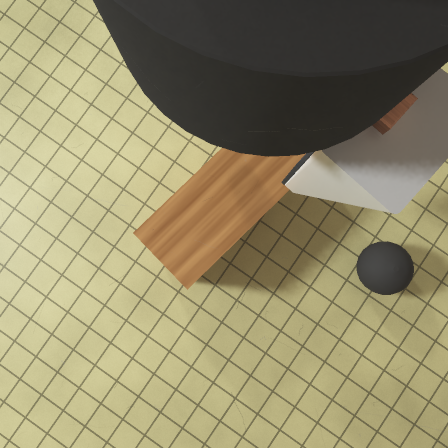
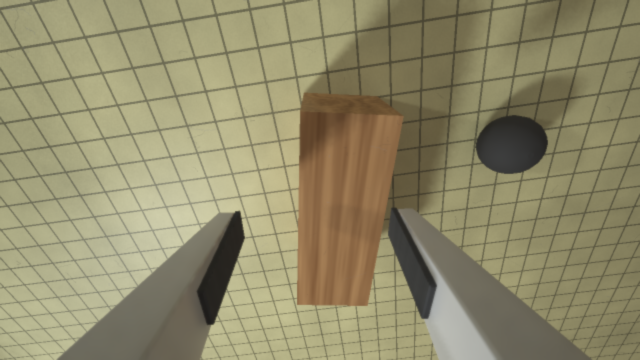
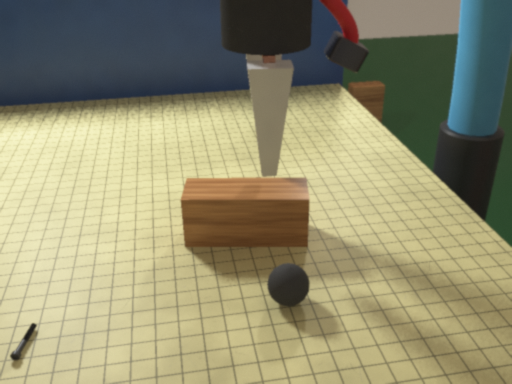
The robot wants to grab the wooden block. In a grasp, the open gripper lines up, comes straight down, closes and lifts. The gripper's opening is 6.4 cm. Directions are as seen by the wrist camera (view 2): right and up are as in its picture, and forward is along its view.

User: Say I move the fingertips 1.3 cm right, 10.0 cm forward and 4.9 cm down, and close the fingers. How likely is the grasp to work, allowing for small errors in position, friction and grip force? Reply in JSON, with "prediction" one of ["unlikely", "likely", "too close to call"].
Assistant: {"prediction": "likely"}

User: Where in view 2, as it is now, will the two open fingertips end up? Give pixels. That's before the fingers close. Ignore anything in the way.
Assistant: (294, 264) and (373, 262)

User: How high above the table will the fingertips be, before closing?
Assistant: 1.6 cm

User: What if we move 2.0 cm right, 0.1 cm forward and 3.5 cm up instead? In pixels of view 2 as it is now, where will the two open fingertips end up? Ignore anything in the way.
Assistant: (290, 144) and (434, 142)

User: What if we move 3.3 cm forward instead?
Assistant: (260, 213) and (373, 211)
